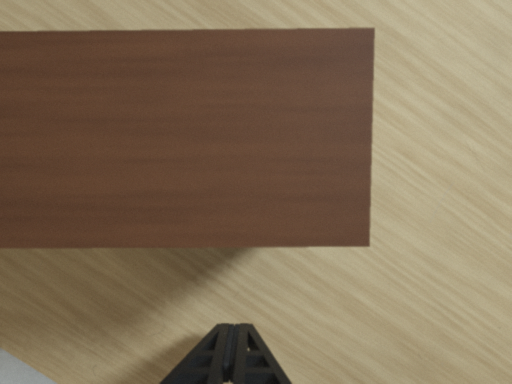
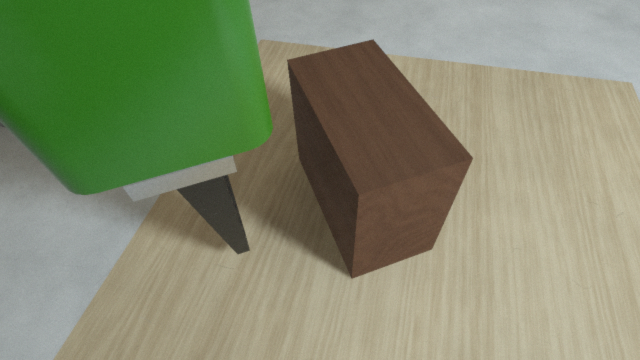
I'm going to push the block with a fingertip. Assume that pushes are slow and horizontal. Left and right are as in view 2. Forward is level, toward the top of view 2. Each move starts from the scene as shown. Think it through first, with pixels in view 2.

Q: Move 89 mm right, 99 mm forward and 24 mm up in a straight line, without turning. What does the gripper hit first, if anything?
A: Path of the gripper's tip: [241, 241] to [393, 80]
Height above the table: 13 mm to 37 mm
After 51 mm, a finger hits the block at [306, 93].
Answer: The block

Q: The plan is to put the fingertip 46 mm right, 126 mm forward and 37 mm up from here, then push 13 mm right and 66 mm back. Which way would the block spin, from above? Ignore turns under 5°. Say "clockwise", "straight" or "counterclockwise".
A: Center of mass: [362, 158]
Path: [326, 39] to [351, 106]
The line of the push goes through the center of mass.
That leaves almost no lever to turn it.
Answer: straight

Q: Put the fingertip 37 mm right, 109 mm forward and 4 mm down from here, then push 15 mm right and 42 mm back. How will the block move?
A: Center of mass: [362, 158]
Path: [313, 105] to [336, 148]
The line of the push goes through the center of mass.
That leaves almost no lever to turn it.
Answer: It slides along with almost no turn.
